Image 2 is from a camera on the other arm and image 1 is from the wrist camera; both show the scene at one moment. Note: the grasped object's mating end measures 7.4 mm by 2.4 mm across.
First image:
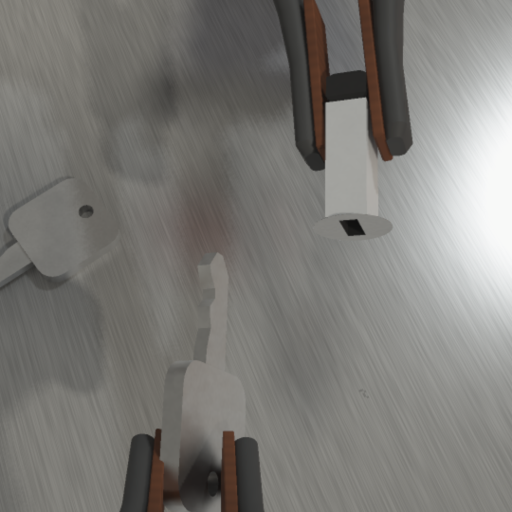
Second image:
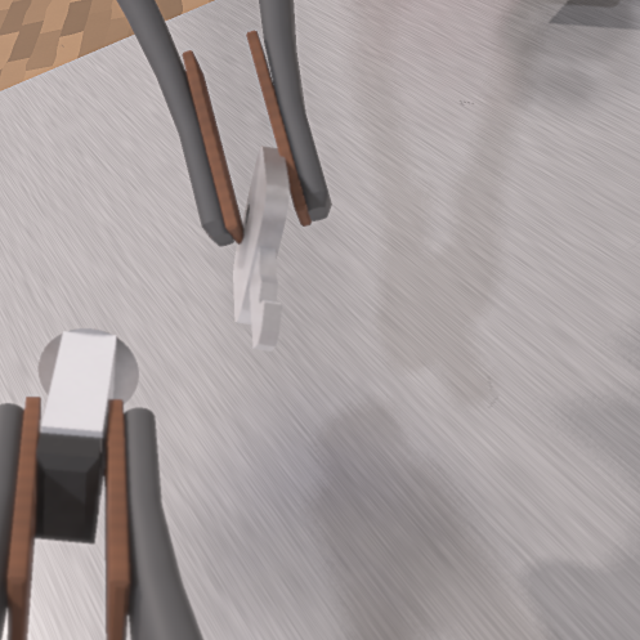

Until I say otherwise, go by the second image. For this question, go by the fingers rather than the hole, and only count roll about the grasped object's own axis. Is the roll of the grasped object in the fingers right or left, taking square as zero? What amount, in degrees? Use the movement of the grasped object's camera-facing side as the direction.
Right, 28°

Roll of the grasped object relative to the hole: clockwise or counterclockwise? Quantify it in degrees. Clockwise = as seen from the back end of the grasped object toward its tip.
Counterclockwise, 7°

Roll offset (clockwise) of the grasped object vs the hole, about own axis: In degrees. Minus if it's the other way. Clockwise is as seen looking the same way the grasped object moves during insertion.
-7

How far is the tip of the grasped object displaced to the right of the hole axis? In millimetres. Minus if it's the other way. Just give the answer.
24

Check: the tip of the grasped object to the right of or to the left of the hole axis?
Right

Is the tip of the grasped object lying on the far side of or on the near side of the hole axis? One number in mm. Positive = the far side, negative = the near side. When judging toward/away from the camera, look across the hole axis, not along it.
-4

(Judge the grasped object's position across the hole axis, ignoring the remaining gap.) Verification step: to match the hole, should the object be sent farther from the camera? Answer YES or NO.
YES
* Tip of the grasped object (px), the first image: (214, 254)
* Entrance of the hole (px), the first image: (352, 227)
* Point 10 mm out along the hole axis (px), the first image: (352, 283)
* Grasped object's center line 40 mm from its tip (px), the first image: (203, 488)
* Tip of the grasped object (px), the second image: (268, 338)
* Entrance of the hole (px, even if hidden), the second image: (88, 372)
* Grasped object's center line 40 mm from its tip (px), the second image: (257, 213)
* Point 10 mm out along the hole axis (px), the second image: (95, 334)
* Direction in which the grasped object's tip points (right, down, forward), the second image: [-0.11, 0.40, -0.91]
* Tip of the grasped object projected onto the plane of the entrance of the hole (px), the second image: (270, 357)
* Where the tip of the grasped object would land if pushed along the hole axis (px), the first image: (215, 229)

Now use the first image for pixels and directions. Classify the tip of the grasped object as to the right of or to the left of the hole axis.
Left

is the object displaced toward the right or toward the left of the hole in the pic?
toward the left
